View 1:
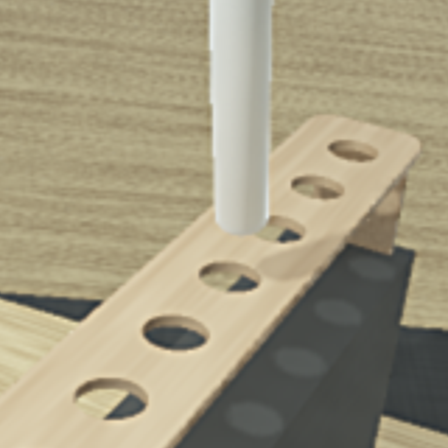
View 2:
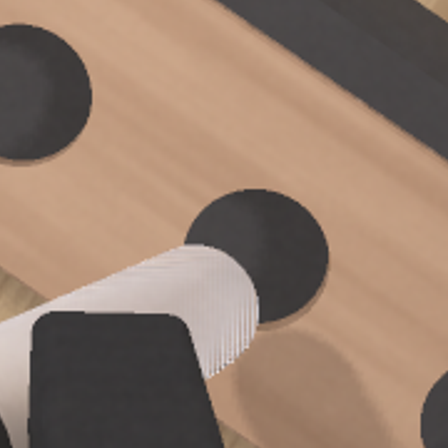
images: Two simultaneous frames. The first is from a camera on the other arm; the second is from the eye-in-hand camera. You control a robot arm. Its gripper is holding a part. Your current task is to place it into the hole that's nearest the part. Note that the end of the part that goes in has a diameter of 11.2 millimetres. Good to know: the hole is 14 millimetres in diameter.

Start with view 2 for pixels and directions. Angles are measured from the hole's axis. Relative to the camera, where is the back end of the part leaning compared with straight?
Toward the camera
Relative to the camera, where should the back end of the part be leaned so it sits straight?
Away from the camera
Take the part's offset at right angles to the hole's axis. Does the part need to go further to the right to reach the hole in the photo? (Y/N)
Y
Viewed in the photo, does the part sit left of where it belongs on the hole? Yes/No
Yes
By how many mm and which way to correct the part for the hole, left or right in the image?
5 mm right
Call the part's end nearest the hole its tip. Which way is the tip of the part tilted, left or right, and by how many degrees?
Right, 12.6 degrees
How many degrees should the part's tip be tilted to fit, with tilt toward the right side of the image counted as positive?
-12.6°
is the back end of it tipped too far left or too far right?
left
